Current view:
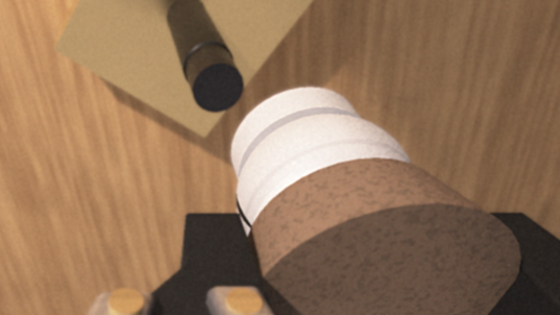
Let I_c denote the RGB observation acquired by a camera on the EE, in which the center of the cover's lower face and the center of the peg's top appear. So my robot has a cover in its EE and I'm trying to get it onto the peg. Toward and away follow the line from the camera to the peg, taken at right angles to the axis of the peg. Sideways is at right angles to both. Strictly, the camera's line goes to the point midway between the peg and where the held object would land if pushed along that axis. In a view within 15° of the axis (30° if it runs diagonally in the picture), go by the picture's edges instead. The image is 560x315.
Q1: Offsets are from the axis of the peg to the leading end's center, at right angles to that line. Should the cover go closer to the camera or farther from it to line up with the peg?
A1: Farther

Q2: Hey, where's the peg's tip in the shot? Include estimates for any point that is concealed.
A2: x=218, y=88

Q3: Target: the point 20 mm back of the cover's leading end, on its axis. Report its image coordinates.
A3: x=322, y=200

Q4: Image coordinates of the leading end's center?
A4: x=293, y=143

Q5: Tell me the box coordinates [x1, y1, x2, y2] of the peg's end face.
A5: [192, 63, 243, 112]

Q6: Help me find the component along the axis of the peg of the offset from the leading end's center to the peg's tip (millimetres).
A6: 48.7

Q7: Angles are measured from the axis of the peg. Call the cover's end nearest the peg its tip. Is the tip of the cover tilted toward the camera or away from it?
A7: toward

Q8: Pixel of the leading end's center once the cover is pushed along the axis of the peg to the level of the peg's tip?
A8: x=246, y=68

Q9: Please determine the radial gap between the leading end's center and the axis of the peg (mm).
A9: 10.1
